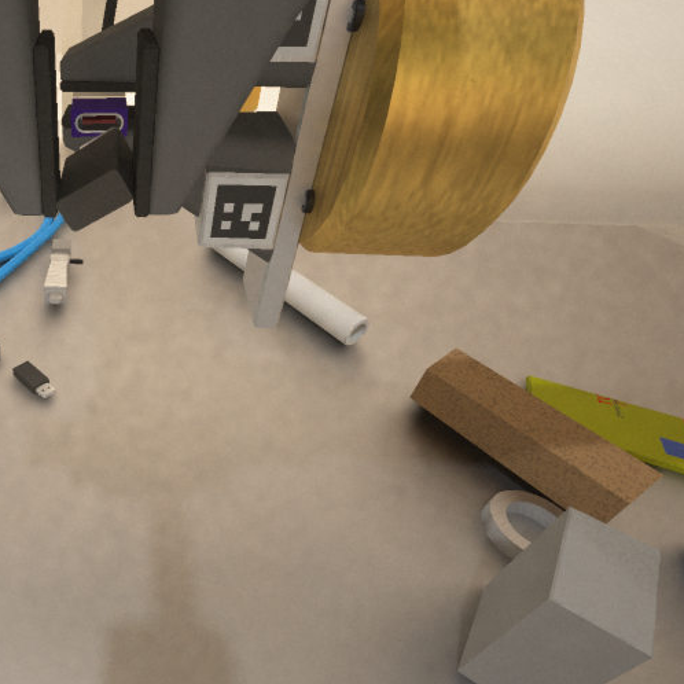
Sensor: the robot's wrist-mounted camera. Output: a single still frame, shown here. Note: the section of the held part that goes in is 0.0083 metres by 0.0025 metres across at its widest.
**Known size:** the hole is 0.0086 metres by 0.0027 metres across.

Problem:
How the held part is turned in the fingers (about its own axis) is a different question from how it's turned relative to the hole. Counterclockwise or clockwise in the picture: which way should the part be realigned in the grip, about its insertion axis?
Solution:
clockwise

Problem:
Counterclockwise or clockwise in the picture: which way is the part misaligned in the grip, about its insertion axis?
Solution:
counterclockwise

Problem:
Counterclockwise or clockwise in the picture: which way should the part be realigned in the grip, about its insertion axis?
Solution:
clockwise

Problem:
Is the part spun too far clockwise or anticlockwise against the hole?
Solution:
anticlockwise

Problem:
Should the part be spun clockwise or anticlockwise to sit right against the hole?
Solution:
clockwise

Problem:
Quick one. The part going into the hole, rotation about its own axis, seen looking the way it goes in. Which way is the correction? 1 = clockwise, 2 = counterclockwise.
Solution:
1

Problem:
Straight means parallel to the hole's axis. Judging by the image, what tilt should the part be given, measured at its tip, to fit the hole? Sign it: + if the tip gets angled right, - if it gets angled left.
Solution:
-2°
